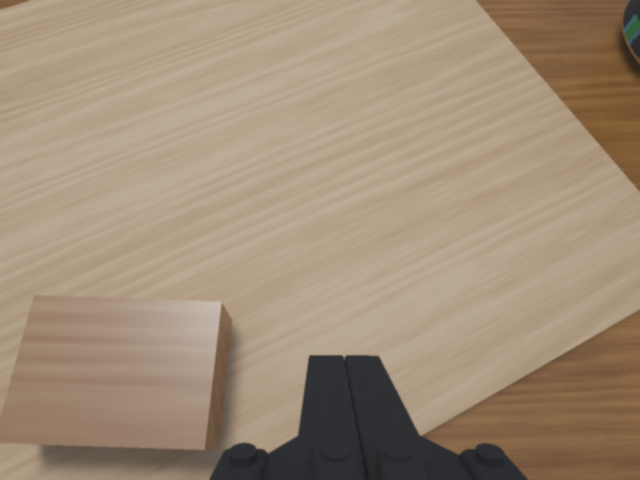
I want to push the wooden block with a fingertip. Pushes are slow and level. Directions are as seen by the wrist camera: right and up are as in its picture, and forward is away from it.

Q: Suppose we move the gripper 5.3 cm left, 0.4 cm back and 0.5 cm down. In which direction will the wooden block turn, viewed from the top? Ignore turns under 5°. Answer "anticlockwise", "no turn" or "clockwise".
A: clockwise

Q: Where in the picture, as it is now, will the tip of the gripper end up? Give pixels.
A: (140, 405)

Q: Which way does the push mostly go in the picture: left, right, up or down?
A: left

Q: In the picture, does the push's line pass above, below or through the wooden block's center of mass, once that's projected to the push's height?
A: Below it

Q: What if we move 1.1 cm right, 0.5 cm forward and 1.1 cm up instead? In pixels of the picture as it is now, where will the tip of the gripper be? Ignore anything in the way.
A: (381, 335)
